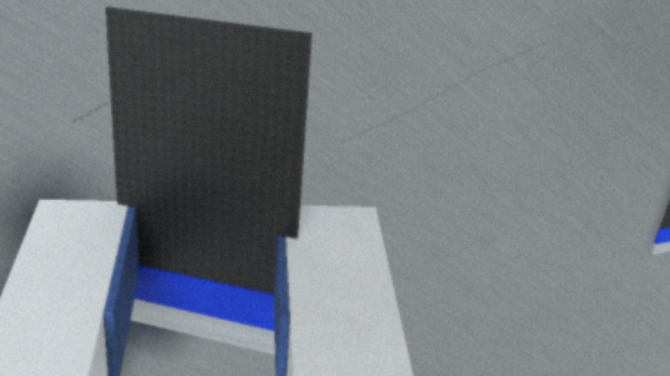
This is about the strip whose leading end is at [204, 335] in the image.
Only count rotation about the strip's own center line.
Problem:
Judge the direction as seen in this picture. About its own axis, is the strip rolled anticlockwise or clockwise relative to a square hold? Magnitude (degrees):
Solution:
clockwise, 18 degrees

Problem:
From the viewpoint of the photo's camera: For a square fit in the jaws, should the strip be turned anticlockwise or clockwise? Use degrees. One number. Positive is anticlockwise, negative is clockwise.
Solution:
18
